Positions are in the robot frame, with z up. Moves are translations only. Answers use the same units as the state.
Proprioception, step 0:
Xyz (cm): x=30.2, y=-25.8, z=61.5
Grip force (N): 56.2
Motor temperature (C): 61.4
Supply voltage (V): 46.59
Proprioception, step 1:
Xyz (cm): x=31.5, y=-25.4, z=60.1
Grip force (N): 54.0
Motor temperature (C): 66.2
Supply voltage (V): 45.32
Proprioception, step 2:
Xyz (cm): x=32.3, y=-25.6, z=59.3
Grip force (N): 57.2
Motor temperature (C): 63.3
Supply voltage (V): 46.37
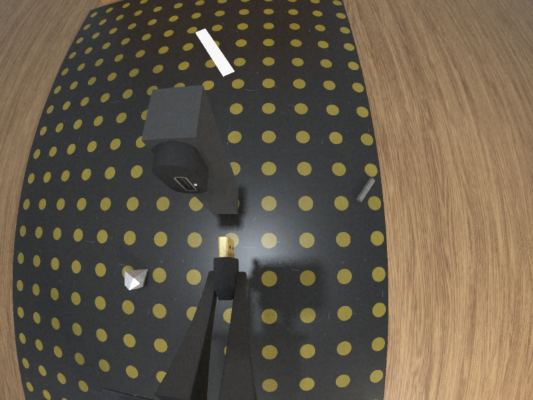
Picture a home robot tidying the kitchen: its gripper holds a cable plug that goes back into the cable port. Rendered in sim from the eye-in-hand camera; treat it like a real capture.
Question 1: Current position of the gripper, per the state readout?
x=32.3, y=-25.6, z=59.3
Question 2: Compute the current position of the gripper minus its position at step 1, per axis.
x=0.8, y=-0.2, z=-0.8
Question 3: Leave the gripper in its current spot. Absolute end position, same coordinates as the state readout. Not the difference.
x=32.3, y=-25.6, z=59.3
